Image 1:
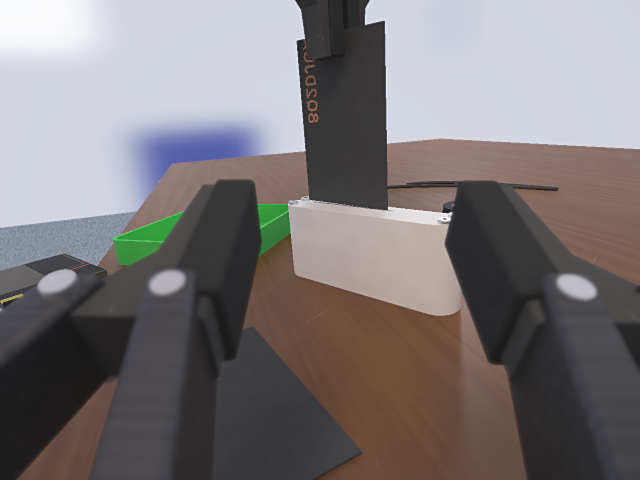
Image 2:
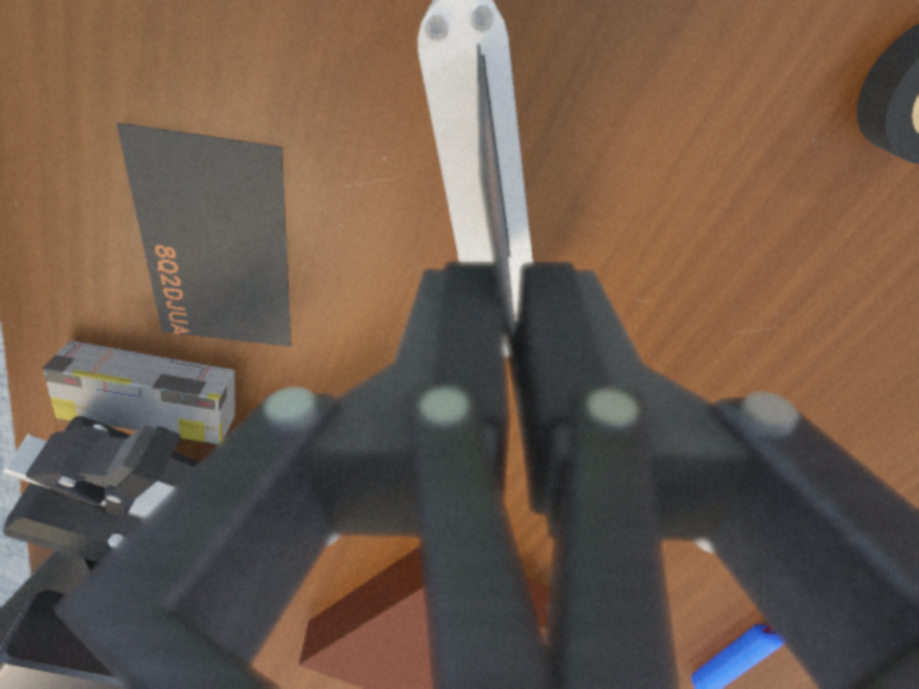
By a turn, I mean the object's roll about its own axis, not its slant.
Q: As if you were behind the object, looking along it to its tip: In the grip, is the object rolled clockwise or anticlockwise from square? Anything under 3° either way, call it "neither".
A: anticlockwise

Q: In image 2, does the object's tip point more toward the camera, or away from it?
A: away

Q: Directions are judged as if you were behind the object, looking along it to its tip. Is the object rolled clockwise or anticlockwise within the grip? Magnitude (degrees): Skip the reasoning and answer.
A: 10° anticlockwise
